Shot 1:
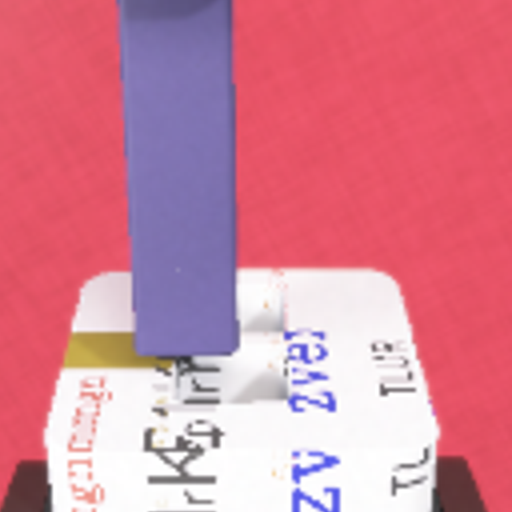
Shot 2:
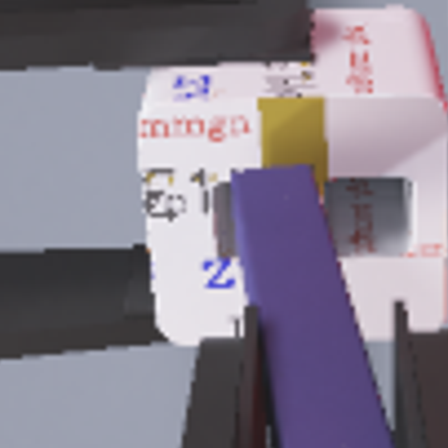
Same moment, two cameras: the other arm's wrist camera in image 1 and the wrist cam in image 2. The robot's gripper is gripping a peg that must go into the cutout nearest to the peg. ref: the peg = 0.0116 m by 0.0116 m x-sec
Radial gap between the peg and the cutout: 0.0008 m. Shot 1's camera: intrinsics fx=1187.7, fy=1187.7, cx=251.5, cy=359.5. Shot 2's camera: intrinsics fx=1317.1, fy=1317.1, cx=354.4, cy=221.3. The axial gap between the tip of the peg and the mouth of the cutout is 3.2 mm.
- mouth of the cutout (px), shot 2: [259, 221]
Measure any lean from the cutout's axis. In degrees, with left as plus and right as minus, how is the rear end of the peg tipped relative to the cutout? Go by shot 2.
-7°
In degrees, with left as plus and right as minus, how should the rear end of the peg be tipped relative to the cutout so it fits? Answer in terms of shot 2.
+7°
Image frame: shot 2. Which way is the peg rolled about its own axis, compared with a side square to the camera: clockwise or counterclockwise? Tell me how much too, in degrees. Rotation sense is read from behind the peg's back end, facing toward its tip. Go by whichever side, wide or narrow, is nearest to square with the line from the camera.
clockwise, 9°
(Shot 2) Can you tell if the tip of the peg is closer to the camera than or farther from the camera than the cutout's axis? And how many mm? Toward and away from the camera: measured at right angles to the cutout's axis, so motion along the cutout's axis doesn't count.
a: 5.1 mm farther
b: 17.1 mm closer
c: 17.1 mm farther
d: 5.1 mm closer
d
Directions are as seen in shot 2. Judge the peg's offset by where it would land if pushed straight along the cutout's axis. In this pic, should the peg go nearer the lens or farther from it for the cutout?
Farther
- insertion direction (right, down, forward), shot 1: [0.00, 0.87, 0.49]
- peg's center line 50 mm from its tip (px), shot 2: [321, 408]
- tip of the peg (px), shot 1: [188, 338]
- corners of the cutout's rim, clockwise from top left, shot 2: [211, 183], [302, 180], [305, 258], [217, 261]
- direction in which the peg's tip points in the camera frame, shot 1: [0.01, 0.93, 0.37]
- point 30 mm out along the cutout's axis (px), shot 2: [253, 335]
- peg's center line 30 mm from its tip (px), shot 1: [179, 73]
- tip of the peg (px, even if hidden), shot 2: [273, 201]
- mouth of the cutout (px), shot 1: [232, 372]
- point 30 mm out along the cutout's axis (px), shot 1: [228, 118]
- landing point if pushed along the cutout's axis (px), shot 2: [273, 191]
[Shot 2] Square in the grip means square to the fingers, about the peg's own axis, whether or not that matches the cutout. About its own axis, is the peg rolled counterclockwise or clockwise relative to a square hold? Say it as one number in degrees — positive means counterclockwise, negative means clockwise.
0
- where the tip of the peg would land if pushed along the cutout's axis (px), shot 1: [189, 362]
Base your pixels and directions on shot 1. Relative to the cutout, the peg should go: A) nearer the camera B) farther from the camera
A
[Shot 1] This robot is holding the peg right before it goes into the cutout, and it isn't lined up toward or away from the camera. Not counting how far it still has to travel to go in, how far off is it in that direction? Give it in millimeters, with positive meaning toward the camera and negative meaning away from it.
-2.4 mm
